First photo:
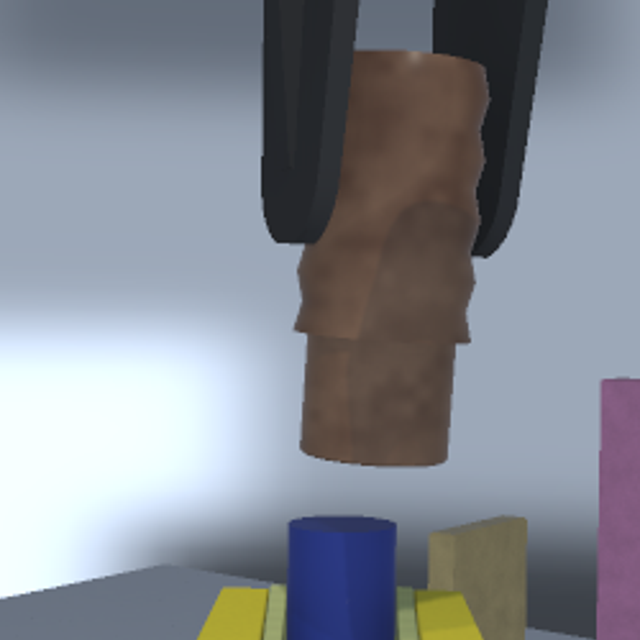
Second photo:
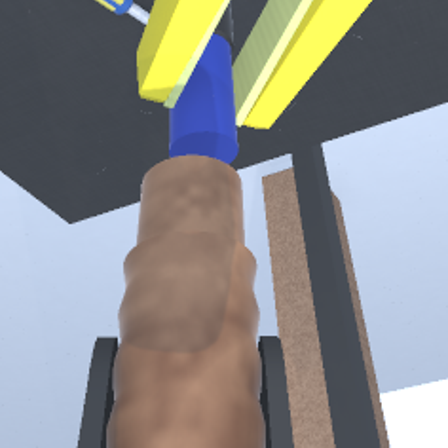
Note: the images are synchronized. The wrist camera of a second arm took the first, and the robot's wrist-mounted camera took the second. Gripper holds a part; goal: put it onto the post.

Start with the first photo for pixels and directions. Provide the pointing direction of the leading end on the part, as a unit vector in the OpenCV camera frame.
[-0.07, 1.00, 0.07]
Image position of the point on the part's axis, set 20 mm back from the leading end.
[385, 279]
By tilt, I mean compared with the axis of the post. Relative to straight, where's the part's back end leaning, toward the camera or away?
It's leaning toward the camera.
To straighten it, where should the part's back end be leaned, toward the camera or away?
It should be leaned away from the camera.
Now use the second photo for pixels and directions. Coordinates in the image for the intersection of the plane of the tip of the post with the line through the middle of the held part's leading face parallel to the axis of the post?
[191, 141]
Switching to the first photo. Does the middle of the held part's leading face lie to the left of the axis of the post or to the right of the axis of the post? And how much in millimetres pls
Right, 3 mm
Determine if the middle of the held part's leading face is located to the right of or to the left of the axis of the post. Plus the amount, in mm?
Right, 3 mm
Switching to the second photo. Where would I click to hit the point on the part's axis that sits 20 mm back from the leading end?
[189, 315]
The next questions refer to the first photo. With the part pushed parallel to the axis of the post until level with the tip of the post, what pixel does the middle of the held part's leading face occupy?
[372, 527]
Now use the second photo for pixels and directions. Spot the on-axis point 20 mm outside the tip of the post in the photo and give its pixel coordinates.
[207, 269]
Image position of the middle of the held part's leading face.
[192, 185]
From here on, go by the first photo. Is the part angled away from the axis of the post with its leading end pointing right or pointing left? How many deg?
Left, 3 degrees
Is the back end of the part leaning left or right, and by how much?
Right, 3°
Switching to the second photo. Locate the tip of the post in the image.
[203, 151]
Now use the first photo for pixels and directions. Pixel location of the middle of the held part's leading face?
[373, 455]
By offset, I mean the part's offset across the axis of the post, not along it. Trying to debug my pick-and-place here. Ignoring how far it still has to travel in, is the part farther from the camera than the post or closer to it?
Closer
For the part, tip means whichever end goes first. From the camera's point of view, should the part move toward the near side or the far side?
Toward the far side.
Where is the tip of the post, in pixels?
[342, 523]
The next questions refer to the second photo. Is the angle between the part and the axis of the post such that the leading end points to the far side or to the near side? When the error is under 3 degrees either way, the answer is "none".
Far side
